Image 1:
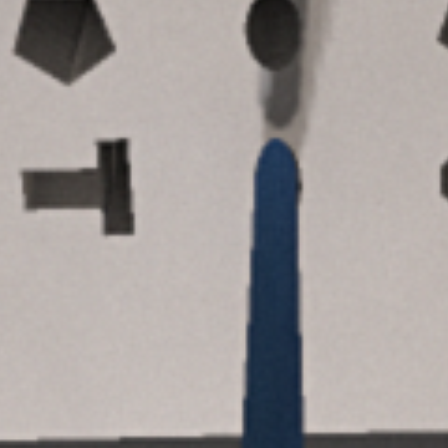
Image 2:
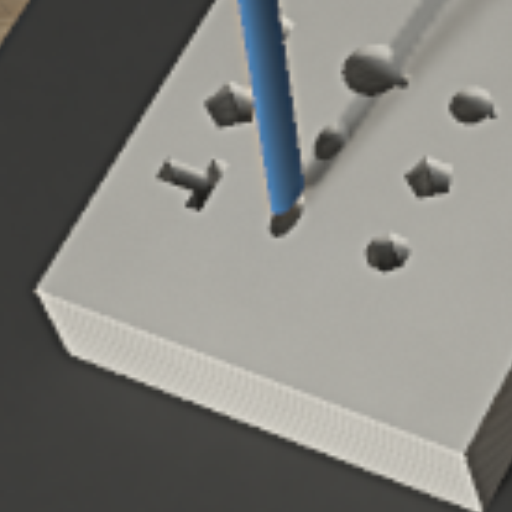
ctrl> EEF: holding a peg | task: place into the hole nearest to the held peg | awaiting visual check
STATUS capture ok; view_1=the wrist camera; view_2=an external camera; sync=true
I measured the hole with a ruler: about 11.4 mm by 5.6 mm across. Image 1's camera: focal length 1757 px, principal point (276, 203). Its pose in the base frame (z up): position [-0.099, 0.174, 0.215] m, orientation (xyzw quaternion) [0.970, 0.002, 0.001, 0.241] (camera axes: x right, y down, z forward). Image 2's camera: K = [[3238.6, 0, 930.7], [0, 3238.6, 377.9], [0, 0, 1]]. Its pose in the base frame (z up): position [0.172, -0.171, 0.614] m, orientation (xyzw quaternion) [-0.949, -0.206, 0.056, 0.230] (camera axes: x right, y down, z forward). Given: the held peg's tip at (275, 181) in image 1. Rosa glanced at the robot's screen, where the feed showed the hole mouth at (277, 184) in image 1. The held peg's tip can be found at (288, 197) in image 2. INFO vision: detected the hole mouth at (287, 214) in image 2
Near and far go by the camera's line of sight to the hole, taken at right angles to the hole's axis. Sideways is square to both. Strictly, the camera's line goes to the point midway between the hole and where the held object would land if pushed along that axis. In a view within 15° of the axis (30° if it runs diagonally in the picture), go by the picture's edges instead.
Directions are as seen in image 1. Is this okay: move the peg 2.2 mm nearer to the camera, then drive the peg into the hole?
No. That move goes the wrong way. Tilt the peg's back end 10° further from the camera, pivoting on its tip. Move the peg 2.2 mm further from the camera. Then slide it straight in.

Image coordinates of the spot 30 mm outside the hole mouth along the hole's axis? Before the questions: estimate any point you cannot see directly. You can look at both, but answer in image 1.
(278, 319)

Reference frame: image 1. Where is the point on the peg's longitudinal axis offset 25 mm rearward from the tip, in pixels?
(274, 252)

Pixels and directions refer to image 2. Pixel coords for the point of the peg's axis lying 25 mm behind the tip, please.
(276, 117)

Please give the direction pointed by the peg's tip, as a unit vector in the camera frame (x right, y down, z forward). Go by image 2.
[-0.06, 0.60, 0.80]

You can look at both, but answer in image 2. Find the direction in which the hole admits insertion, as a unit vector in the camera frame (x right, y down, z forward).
[0.01, 0.46, 0.89]

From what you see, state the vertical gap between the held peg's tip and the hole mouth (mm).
3.5

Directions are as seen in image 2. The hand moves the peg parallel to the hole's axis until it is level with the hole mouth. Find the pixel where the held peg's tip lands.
(291, 206)

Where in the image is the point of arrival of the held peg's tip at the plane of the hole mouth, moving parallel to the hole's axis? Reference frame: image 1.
(275, 167)
